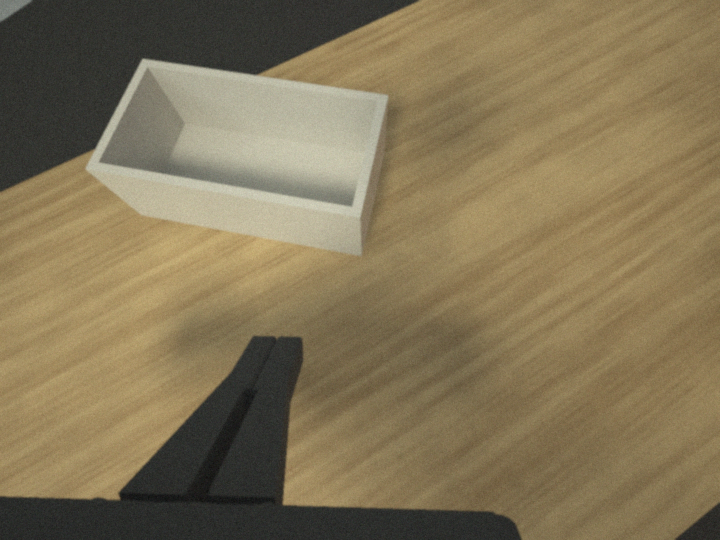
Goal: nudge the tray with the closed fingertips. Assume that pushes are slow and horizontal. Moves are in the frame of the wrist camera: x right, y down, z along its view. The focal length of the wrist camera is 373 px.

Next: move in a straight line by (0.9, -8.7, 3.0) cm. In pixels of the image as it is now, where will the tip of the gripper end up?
(309, 156)

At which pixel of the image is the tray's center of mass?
(257, 165)

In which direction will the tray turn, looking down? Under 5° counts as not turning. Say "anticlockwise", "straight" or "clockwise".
anticlockwise

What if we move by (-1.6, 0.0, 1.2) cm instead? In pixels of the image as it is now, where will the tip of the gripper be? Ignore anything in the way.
(248, 343)

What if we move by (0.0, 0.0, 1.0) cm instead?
(283, 343)
